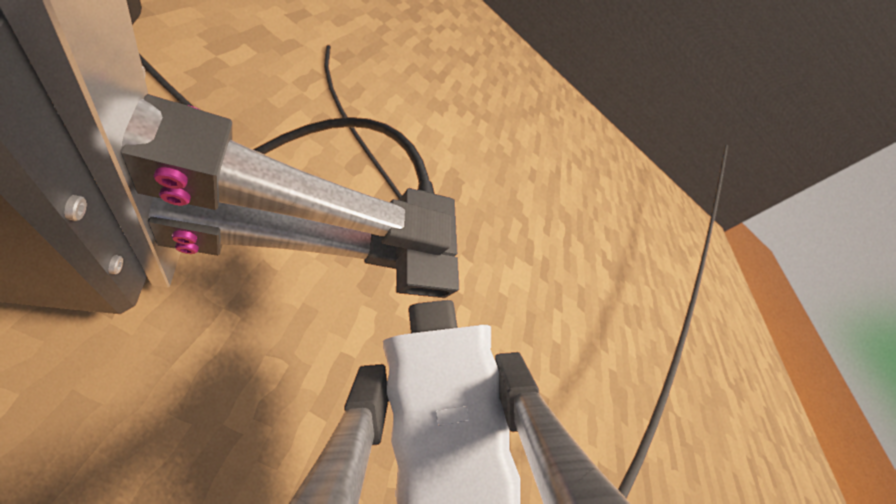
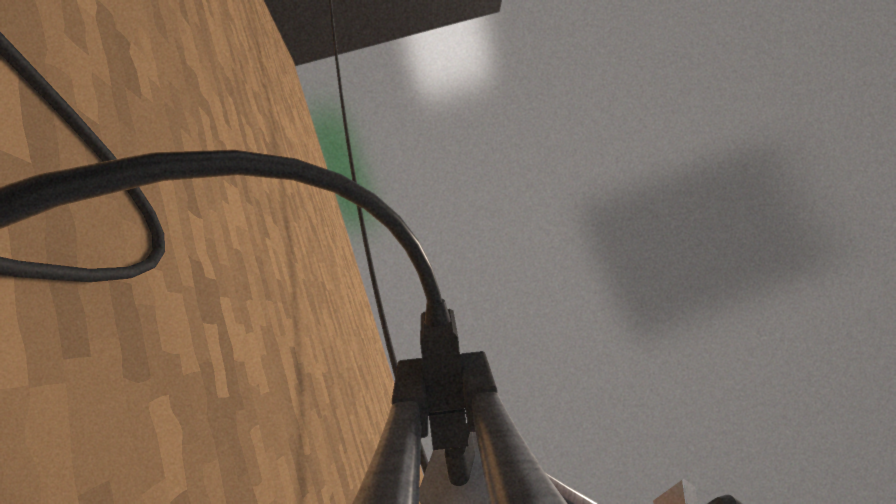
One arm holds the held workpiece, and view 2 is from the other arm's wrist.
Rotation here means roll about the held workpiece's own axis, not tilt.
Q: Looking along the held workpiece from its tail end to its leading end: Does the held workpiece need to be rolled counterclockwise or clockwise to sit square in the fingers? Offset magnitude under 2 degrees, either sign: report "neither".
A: counterclockwise
